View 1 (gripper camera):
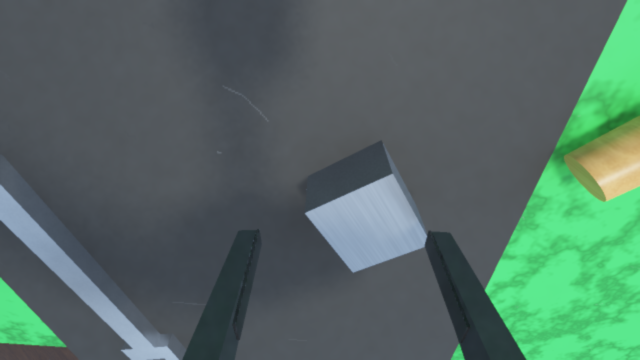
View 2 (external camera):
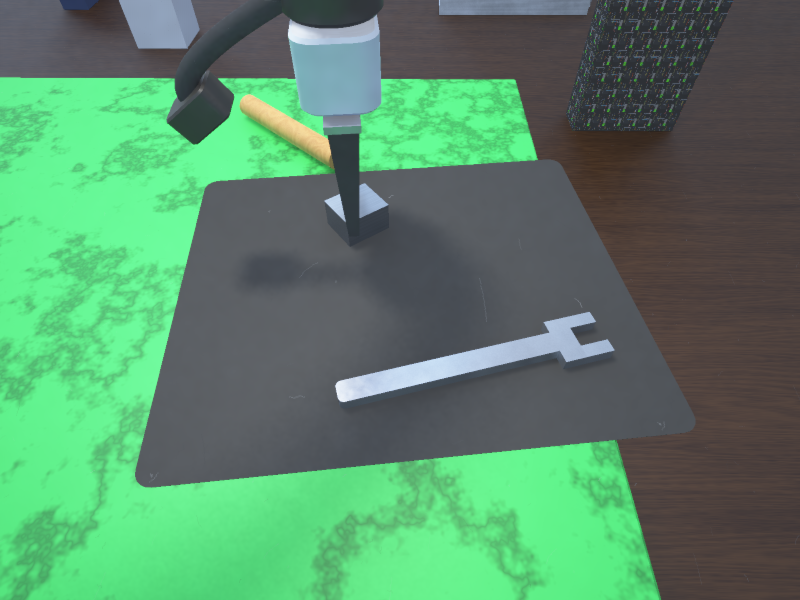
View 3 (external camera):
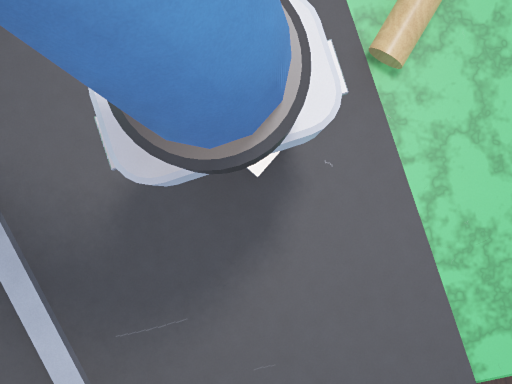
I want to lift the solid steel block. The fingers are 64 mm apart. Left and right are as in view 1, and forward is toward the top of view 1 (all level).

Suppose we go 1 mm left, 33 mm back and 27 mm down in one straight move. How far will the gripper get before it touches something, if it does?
About 12 mm
